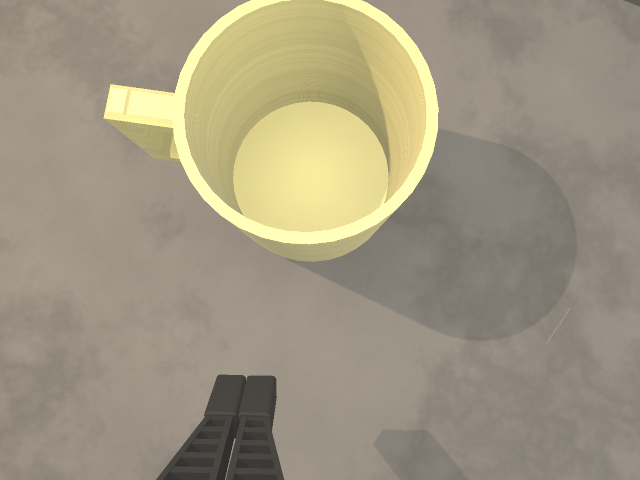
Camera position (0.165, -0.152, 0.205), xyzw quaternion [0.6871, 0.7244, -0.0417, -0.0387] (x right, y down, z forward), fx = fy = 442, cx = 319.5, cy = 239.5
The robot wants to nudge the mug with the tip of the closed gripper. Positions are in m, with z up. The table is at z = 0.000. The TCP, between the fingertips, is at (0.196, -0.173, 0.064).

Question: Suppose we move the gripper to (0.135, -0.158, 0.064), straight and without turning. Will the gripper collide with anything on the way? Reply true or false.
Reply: true
